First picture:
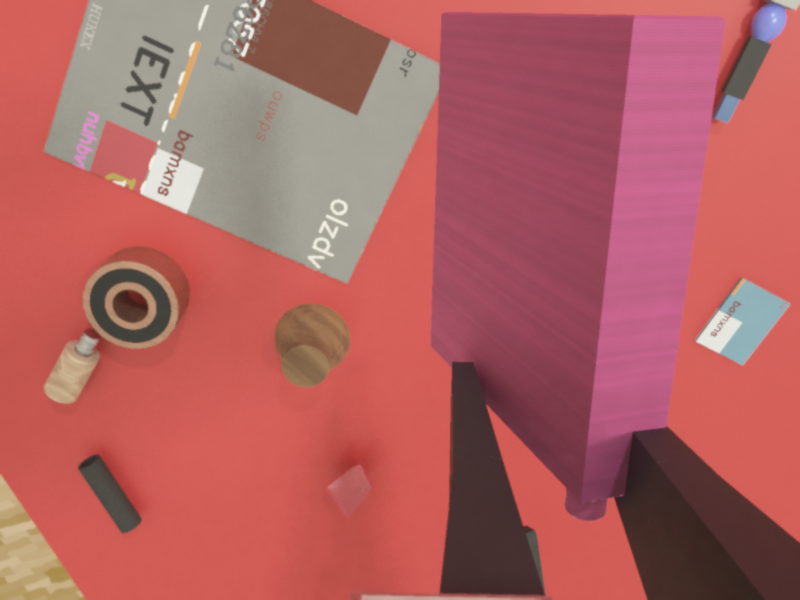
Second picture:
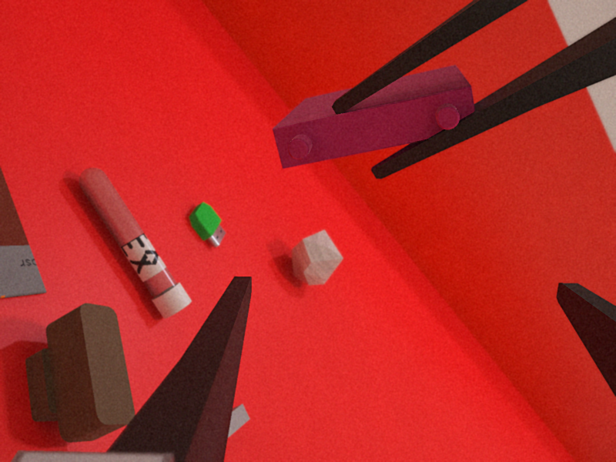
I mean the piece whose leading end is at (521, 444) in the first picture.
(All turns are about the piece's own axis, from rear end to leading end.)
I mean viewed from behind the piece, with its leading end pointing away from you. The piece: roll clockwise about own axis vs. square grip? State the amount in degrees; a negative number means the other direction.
-19.5

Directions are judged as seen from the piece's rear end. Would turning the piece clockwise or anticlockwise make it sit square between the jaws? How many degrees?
clockwise, 19.5°

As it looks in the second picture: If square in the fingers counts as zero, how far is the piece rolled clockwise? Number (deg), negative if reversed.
19.5
